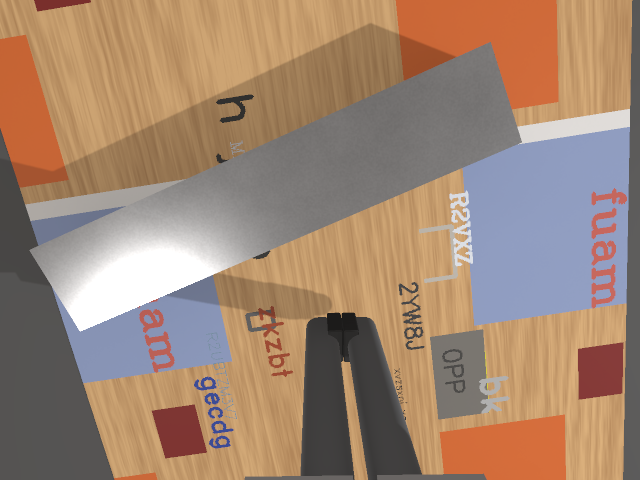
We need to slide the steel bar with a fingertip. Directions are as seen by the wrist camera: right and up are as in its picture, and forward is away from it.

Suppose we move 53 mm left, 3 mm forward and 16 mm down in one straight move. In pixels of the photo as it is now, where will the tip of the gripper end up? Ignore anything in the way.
(207, 366)

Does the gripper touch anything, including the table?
No.
